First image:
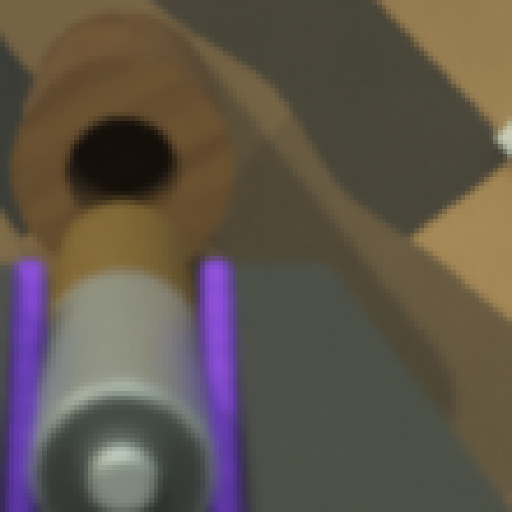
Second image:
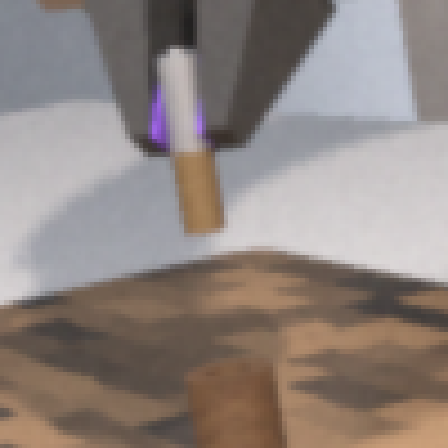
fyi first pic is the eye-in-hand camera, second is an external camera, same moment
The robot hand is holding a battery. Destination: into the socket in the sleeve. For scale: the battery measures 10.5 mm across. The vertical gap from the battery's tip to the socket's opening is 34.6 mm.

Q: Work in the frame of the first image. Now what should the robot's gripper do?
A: It's lined up and straight, so slide it straight in.
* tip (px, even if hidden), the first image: [122, 265]
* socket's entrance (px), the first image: [122, 171]
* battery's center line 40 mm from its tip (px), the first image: [122, 449]
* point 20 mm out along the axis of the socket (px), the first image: [122, 220]
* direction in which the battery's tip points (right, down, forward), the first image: [0.00, -0.32, 0.95]
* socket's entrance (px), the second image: [228, 369]
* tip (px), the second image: [205, 231]
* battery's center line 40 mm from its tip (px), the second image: [178, 71]
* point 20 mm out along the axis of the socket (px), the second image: [215, 290]
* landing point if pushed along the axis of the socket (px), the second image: [228, 369]
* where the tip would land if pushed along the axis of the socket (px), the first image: [122, 171]
